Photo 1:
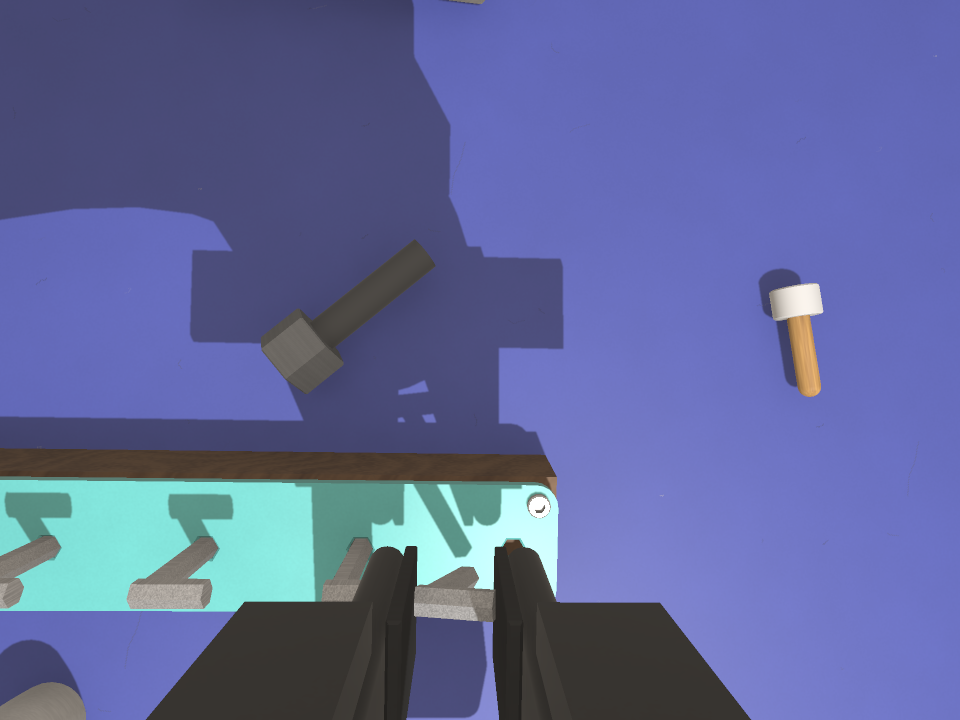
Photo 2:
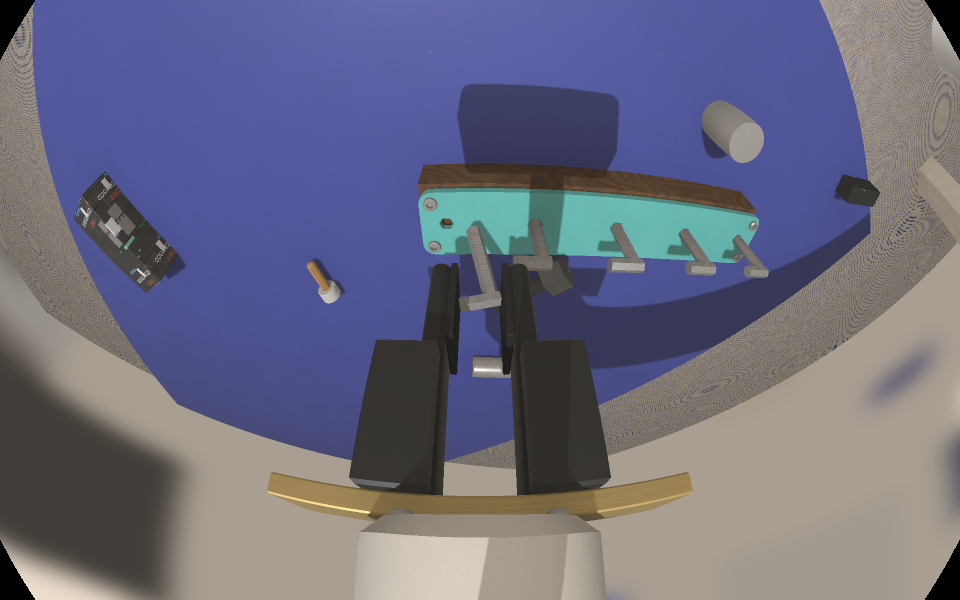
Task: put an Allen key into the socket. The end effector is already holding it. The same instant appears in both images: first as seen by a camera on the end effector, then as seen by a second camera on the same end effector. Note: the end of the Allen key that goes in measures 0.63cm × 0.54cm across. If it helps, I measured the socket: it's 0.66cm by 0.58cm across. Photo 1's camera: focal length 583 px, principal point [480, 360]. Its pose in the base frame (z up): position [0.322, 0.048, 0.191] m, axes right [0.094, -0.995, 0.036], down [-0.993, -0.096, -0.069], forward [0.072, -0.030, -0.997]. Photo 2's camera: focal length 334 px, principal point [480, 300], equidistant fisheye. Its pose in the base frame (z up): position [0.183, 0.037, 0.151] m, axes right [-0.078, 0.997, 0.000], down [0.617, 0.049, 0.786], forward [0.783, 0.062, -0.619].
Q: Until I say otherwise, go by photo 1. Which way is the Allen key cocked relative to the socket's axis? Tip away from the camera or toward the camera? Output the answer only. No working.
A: Away
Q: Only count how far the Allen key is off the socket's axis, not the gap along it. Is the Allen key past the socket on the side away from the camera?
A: Yes
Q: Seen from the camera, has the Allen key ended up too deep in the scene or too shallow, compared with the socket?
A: Too deep
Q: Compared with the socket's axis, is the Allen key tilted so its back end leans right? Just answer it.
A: No
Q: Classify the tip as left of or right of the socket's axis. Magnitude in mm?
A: Left, 13.0 mm
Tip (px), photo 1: [467, 577]
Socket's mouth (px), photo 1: [513, 550]
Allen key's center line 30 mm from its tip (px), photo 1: [439, 596]
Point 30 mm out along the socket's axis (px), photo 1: [525, 597]
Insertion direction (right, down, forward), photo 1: [-0.03, -0.03, 1.00]
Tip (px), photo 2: [472, 229]
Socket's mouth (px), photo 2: [446, 224]
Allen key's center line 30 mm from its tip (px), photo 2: [488, 286]
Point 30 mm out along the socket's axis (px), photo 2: [440, 265]
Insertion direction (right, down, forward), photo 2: [0.00, -0.72, 0.69]
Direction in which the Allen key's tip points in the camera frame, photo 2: [-0.21, -0.85, 0.47]
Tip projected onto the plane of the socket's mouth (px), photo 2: [473, 217]
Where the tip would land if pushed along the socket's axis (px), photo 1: [467, 563]
